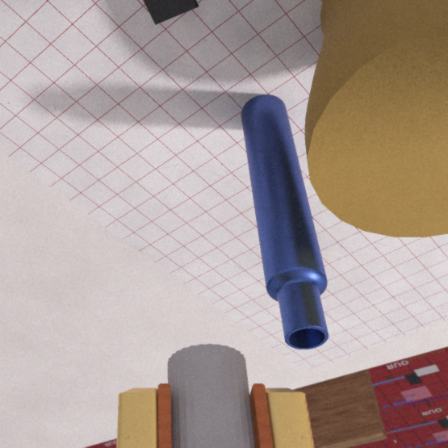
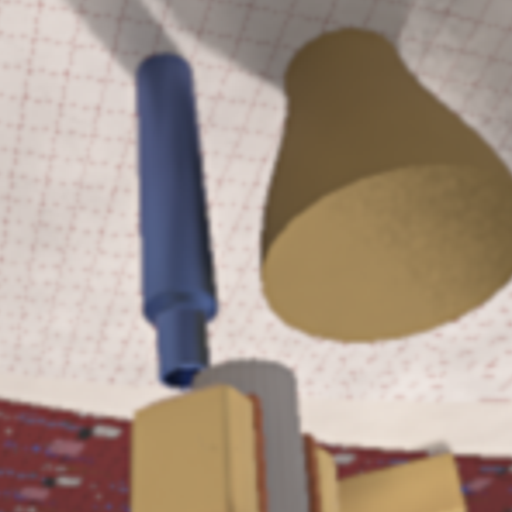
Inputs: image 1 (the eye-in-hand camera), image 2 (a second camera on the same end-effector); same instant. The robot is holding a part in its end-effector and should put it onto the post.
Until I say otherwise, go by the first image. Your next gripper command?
Tilt the part's rear end 4° to the near side, pivoting on its leading end. Move the part 24.5 mm right and 35.4 mm to the far side. Then push it straight on.
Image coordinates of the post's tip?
(306,338)
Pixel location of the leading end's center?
(206,362)
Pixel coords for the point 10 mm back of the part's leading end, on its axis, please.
(209,408)
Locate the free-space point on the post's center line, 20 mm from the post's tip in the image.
(319,406)
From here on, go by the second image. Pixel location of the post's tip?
(185,378)
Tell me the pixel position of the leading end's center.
(244,382)
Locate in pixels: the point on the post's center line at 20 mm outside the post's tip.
(190,460)
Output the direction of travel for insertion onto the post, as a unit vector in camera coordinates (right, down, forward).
[-0.04, -0.71, 0.70]
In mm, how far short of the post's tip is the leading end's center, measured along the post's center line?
25.7 mm
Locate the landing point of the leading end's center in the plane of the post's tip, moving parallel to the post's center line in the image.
(229,257)
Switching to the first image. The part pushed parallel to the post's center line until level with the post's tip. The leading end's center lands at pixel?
(201,268)
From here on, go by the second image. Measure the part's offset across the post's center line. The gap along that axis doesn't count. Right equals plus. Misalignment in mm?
10.9 mm
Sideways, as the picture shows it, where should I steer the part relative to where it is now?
Further left
